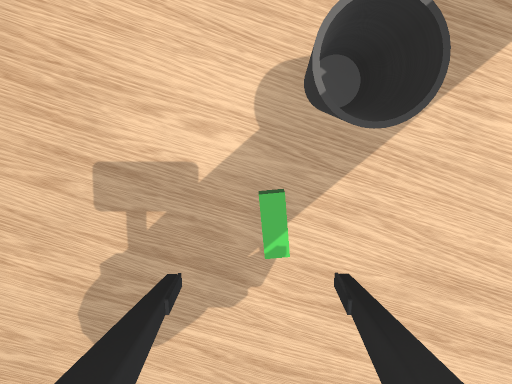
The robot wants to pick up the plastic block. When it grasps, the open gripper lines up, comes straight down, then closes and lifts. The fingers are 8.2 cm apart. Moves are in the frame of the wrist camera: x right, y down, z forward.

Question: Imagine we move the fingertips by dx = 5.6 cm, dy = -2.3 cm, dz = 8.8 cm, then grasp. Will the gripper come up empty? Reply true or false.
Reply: true

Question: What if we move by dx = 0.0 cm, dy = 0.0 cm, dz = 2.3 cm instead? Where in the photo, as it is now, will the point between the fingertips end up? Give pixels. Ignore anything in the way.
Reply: (257, 268)

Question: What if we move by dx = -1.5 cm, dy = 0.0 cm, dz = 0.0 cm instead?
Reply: (229, 279)

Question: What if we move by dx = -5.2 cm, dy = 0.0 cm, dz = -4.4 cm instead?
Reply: (126, 311)

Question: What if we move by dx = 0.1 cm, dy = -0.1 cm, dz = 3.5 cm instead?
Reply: (258, 262)
